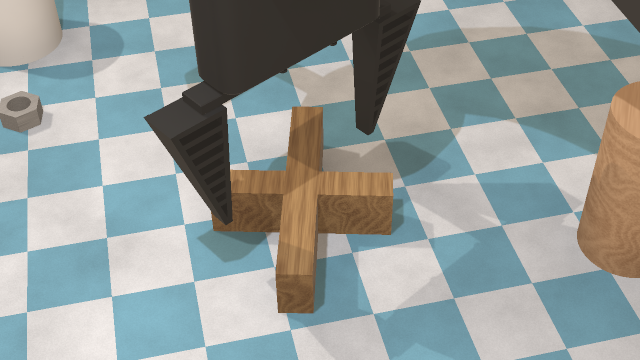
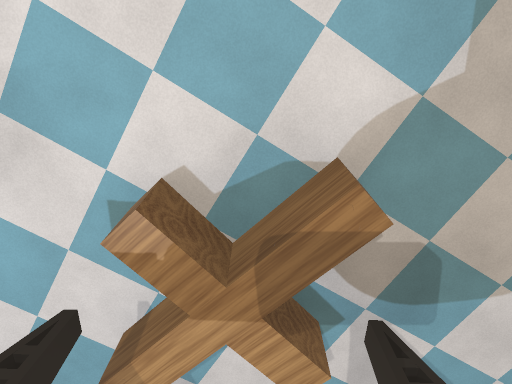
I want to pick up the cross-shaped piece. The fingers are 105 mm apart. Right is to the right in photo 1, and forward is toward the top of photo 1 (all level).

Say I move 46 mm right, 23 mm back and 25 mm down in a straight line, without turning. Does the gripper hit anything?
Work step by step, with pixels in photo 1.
Path of the gripper's tip: (297, 171) to (376, 229)
Height above the table: 40 mm to 15 mm
After 31 mm, a finger hits the cross-shaped piece at (278, 246).
Answer: Yes.
